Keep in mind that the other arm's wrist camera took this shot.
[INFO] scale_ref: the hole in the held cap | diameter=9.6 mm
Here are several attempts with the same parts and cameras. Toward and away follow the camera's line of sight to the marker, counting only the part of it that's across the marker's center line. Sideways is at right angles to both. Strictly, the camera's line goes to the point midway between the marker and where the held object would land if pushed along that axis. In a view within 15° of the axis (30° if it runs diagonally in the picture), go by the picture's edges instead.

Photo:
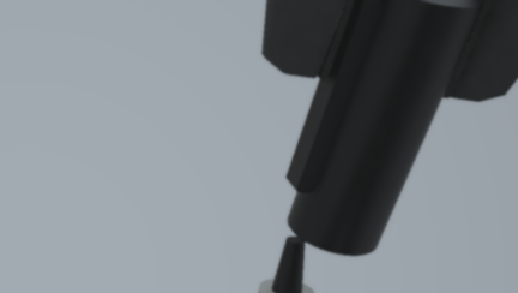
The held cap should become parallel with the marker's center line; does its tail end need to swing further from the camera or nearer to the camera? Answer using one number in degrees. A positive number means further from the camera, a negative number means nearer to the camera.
4
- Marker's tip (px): (295, 239)

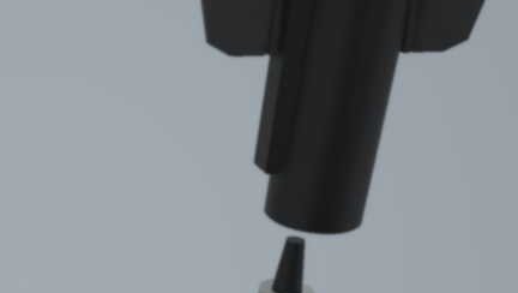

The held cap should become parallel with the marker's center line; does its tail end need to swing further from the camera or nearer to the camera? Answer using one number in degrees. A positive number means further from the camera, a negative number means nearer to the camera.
0
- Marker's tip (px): (295, 239)
